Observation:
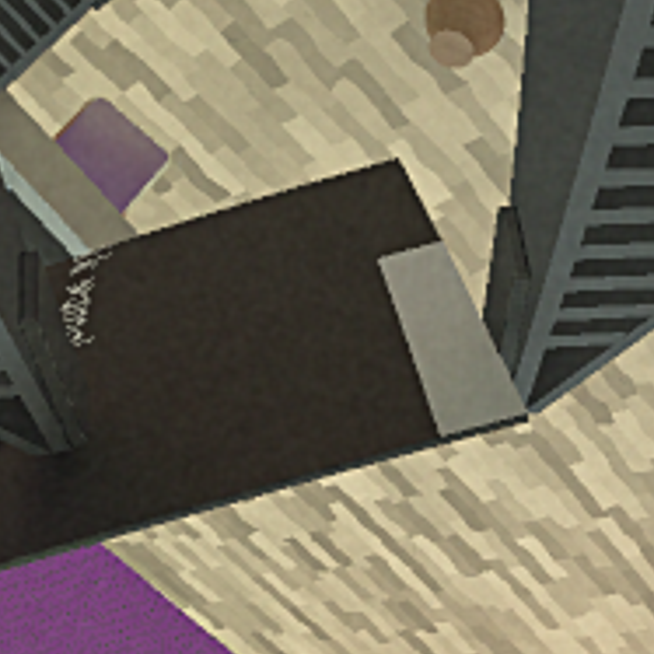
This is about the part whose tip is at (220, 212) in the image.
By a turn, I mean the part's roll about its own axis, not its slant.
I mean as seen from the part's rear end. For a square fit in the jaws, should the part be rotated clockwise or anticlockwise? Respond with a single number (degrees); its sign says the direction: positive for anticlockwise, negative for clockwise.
-12
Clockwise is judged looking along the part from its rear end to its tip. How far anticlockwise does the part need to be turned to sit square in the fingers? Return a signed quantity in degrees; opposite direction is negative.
-12
